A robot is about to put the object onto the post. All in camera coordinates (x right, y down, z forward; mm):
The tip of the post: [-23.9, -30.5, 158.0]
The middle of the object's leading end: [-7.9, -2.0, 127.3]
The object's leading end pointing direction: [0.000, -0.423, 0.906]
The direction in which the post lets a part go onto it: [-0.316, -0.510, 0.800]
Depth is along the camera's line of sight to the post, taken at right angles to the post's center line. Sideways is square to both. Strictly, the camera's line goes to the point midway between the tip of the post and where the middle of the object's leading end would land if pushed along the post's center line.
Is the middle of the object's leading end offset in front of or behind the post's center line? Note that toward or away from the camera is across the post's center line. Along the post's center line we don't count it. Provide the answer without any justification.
Behind

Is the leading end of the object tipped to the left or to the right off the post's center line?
Right

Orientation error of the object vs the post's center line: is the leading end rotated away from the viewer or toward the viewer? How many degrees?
Away, 14°
